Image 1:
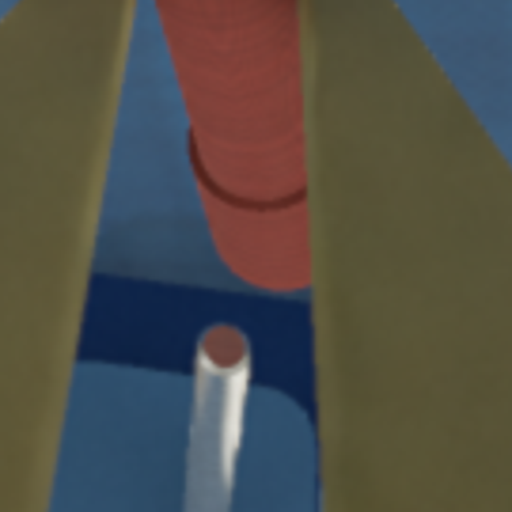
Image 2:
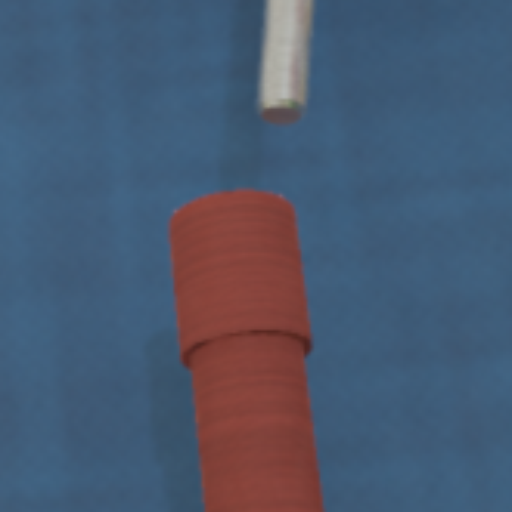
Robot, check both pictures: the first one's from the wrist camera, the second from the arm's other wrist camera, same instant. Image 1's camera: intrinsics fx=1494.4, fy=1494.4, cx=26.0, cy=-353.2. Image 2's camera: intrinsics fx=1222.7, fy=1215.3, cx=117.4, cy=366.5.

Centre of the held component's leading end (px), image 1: [281, 221]
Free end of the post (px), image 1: [224, 347]
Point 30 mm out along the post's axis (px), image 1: [241, 192]
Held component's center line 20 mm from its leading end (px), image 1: [256, 117]
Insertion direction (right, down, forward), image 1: [0.04, 0.75, 0.66]
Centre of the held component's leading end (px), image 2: [231, 218]
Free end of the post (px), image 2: [281, 115]
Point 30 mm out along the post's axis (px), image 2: [259, 391]
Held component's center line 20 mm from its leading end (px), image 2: [250, 389]
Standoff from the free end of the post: 0.77 cm
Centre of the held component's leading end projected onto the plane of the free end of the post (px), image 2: [237, 155]
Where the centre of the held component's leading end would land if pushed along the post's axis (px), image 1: [275, 259]
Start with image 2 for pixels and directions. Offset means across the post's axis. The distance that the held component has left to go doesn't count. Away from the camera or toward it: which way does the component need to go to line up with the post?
toward
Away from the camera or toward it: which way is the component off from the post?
away
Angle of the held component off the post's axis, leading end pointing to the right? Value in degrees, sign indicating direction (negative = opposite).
-10
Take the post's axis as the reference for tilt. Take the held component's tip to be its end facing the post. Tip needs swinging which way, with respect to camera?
Toward the camera.
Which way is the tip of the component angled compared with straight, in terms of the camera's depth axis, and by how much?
Away from the camera, 3°
